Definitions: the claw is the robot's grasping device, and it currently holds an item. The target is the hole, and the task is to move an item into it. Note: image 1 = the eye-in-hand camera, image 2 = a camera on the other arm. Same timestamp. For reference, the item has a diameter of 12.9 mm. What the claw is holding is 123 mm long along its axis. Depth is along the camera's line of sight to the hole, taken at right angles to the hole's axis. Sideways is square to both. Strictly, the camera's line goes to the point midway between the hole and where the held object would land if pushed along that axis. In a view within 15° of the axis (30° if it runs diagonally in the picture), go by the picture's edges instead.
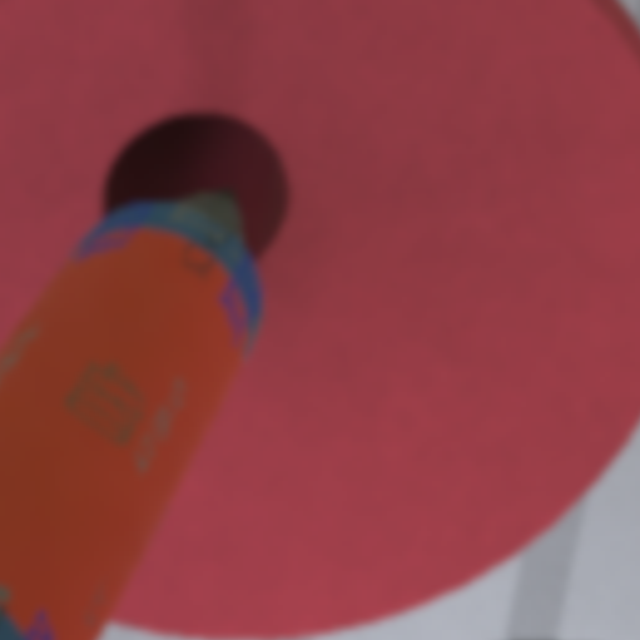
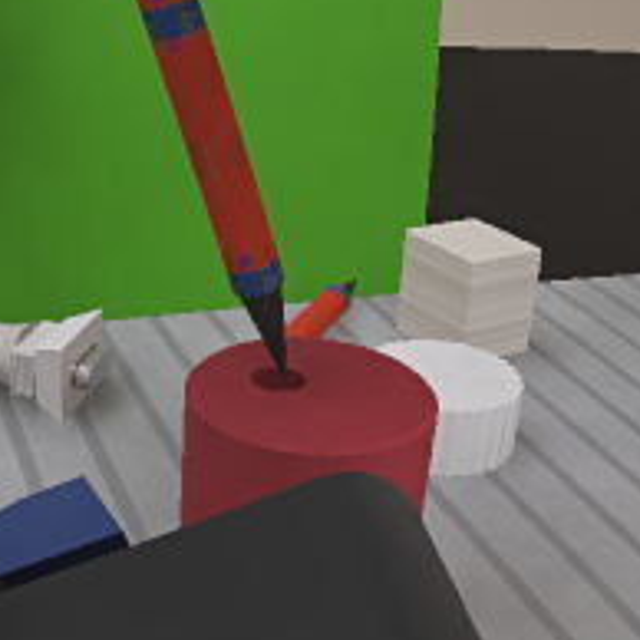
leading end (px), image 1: (227, 196)
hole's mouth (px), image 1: (195, 199)
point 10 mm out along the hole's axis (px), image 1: (213, 254)
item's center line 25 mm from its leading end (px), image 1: (162, 298)
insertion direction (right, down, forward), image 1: [0.01, -0.46, 0.89]
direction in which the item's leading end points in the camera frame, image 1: [0.31, -0.35, 0.89]
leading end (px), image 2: (285, 376)
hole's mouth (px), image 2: (278, 379)
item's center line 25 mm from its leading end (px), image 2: (258, 285)
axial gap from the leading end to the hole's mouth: 0 mm
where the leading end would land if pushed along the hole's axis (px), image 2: (285, 377)
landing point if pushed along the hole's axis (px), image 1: (226, 194)
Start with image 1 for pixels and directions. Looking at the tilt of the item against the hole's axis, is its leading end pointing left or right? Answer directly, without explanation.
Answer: right
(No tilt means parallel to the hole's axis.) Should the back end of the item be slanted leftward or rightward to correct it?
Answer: It should be slanted rightward.
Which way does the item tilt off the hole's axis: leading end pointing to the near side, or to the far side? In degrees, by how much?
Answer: 12° to the far side
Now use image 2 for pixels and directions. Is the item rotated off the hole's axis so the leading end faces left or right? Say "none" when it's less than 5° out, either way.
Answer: right
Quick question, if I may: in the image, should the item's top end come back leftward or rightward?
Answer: It should come back 18° rightward.
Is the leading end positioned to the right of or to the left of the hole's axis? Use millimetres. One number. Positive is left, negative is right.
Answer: -2
